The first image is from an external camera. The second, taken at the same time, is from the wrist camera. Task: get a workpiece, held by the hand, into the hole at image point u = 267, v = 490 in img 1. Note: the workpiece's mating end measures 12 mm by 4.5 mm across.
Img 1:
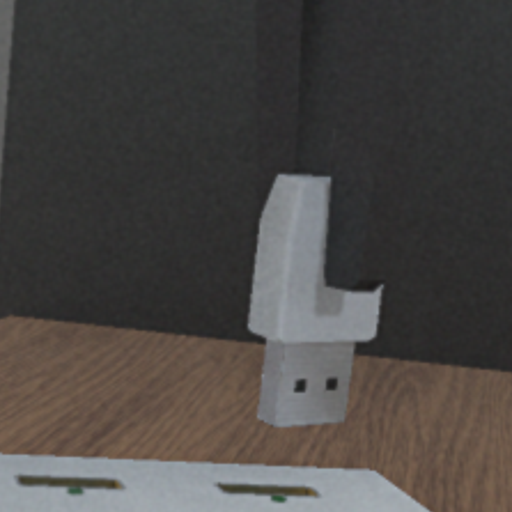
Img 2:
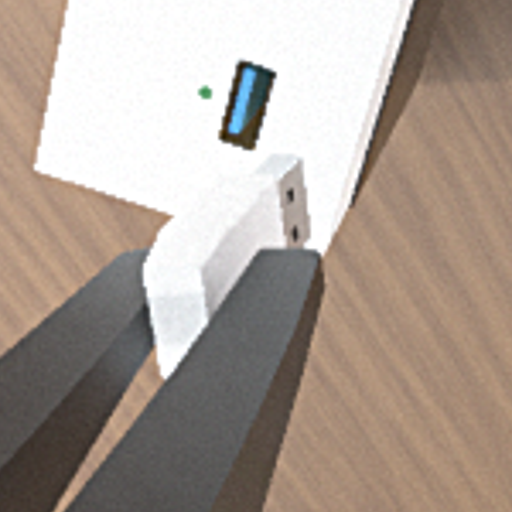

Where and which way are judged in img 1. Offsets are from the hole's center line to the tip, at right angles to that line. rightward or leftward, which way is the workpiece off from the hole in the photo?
rightward
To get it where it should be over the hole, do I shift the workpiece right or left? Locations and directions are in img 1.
left
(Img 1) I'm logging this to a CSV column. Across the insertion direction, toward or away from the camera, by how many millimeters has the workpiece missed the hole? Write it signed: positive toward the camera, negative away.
-11.3
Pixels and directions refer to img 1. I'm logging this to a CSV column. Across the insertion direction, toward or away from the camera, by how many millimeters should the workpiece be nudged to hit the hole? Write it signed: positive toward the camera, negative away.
11.3
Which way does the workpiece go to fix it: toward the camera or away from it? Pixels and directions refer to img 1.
Toward the camera, 11.3 mm.
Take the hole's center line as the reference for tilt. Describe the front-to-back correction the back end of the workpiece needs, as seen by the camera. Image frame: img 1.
Leaning away from the camera
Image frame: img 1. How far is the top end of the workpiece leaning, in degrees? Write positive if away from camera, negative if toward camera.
-4°
